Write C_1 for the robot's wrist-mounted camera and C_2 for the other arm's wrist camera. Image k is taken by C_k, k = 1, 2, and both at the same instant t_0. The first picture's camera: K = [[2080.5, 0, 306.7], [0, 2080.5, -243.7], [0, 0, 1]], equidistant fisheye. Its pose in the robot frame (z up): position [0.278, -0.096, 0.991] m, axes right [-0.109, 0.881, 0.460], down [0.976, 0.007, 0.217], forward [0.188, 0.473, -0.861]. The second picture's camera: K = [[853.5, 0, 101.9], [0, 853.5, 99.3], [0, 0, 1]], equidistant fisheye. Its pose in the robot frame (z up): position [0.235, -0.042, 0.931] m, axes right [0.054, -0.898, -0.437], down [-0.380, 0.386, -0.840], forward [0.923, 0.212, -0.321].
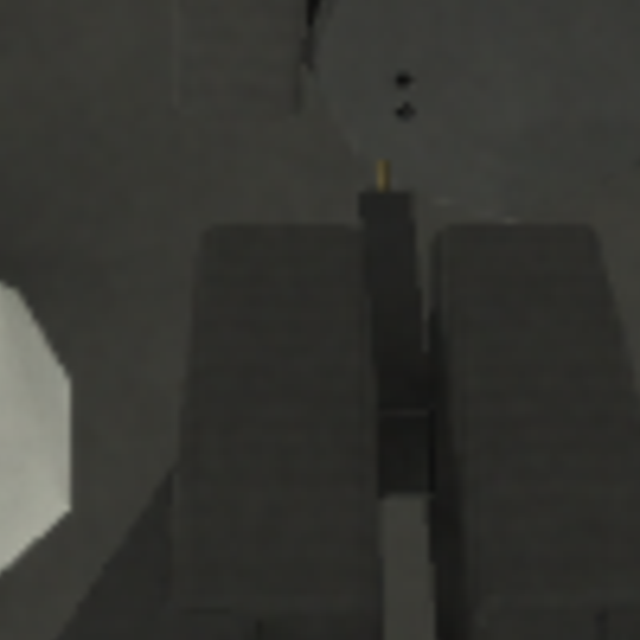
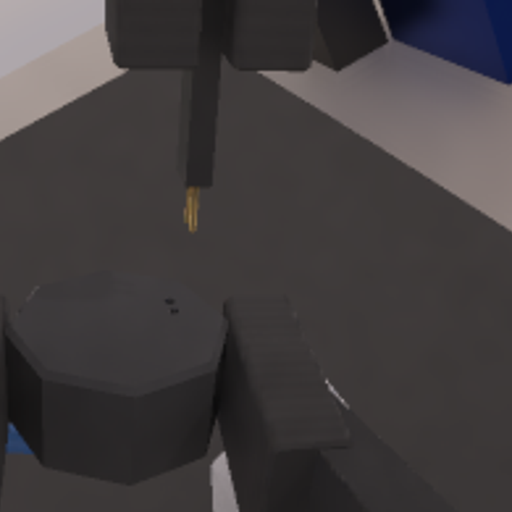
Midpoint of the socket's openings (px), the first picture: [404, 96]
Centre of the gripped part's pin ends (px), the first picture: [383, 180]
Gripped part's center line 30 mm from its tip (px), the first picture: [399, 411]
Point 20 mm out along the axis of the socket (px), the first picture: [416, 219]
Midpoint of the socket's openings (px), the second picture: [171, 305]
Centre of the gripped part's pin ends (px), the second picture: [190, 226]
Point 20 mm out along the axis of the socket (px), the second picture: [180, 175]
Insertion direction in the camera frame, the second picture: [-0.03, 0.95, 0.31]
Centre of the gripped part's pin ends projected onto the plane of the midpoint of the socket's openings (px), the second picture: [184, 301]
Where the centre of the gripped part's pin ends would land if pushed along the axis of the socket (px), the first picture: [378, 109]

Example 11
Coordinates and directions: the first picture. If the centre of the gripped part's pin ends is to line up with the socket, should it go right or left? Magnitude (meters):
Right, 0.0020 m

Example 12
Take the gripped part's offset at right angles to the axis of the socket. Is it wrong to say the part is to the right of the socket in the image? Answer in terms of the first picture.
Yes

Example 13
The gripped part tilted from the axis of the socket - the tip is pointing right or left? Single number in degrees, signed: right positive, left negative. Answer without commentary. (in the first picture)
0

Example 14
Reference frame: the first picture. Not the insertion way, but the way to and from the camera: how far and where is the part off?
0.9 mm too far from the camera

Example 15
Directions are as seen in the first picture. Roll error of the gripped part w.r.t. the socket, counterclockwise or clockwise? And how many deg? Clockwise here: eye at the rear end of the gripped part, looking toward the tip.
Can't tell exactly from this view: somewhere between 6 degrees clockwise and 30 degrees counterclockwise. I'd look again from closer, or from another side.

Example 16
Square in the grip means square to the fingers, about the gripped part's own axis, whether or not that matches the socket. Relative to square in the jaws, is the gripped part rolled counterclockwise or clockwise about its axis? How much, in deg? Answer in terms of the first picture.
Hard to tell from this view: somewhere between 21 degrees clockwise and 14 degrees counterclockwise. A closer look or another angle would help.
